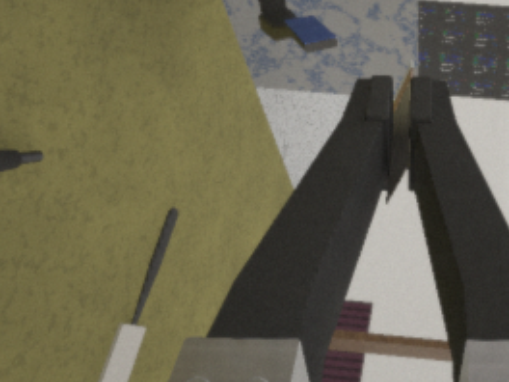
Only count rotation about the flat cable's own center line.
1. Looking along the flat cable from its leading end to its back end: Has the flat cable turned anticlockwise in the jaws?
yes
